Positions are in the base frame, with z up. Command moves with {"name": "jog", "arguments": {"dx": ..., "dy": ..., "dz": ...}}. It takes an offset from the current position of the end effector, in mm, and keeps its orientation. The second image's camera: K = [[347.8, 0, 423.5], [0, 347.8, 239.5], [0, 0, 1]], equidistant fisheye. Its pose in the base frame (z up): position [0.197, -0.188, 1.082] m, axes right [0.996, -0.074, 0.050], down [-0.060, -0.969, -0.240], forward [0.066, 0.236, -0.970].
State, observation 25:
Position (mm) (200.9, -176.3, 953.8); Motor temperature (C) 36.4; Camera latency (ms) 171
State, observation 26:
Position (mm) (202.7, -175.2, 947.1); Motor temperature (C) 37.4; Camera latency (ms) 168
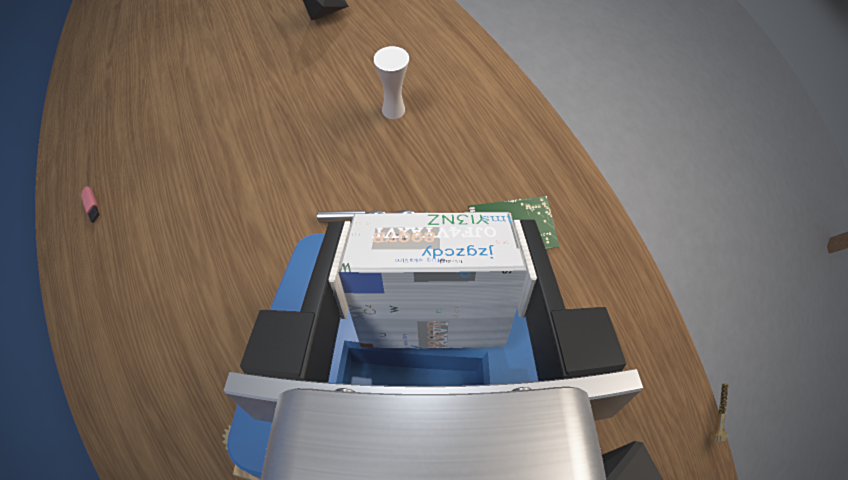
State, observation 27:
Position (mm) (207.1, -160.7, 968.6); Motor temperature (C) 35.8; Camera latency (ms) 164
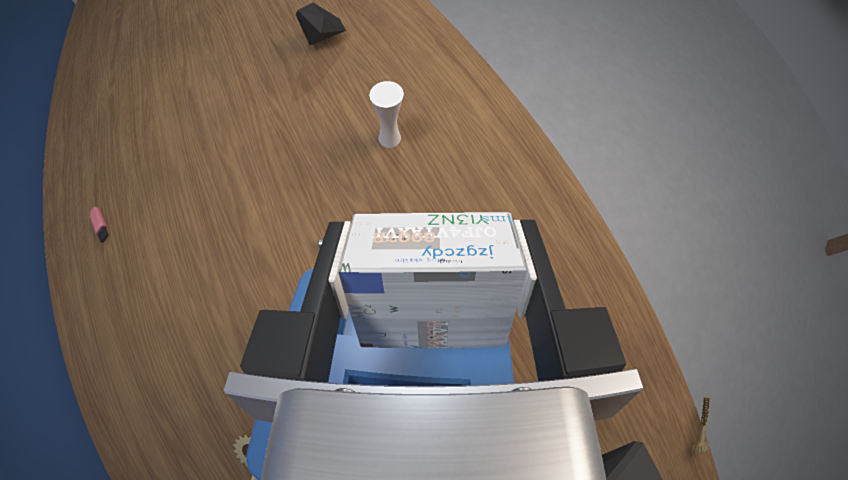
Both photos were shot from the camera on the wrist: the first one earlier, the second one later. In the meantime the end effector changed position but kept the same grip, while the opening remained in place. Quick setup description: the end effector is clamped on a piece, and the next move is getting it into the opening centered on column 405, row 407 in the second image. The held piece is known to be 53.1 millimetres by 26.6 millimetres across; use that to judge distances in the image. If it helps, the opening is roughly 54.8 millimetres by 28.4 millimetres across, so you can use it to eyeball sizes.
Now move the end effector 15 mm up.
{"name": "jog", "arguments": {"dx": 0.0, "dy": 0.0, "dz": 15.0}}
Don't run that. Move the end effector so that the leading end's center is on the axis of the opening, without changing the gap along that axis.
{"name": "jog", "arguments": {"dx": -10.2, "dy": -17.2, "dz": 12.6}}
